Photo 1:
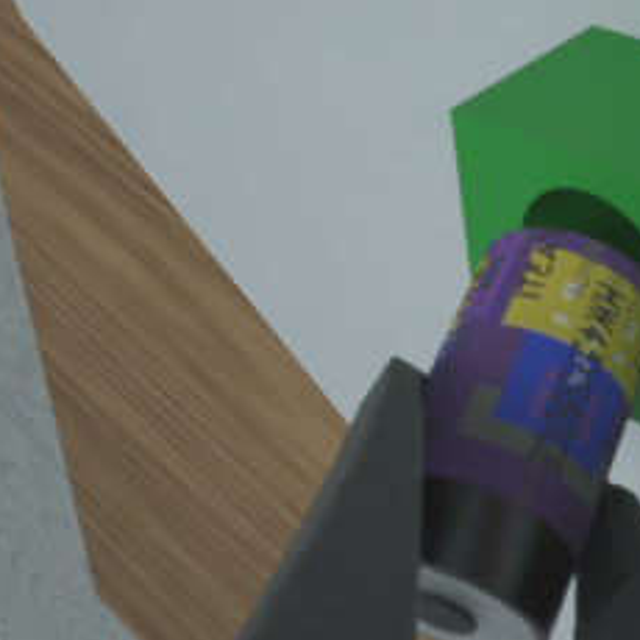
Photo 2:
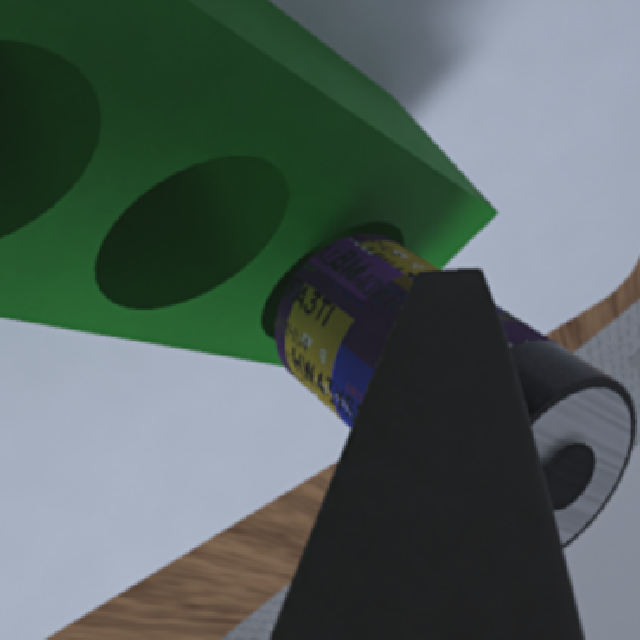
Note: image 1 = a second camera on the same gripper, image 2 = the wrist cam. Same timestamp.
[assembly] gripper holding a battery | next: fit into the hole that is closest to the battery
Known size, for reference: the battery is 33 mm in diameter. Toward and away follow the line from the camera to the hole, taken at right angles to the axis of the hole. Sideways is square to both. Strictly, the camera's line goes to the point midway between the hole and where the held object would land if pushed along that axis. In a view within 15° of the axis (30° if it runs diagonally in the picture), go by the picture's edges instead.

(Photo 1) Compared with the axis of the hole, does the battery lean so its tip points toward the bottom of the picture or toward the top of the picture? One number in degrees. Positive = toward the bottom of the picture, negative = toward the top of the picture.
-25
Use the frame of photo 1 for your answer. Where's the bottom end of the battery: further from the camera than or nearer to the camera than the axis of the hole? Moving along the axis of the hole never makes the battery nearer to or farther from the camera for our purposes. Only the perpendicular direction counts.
nearer
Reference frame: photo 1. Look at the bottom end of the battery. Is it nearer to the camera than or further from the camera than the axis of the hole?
nearer
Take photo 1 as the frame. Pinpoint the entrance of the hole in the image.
[593, 273]
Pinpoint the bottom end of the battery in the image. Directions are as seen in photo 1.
[572, 289]
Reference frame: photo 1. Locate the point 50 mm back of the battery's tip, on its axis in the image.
[468, 543]
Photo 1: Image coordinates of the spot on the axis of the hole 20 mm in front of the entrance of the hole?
[519, 330]
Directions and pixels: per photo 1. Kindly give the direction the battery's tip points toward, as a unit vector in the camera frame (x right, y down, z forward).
[0.35, -0.78, 0.52]
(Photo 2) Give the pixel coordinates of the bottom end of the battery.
[348, 310]
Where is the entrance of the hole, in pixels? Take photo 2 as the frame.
[335, 283]
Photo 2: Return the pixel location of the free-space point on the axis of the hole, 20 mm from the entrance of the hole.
[391, 356]
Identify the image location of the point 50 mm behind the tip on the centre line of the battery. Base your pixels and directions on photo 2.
[516, 438]
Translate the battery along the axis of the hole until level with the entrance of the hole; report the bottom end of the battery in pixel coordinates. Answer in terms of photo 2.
[329, 286]
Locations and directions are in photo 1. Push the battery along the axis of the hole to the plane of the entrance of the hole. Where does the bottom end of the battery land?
[597, 270]
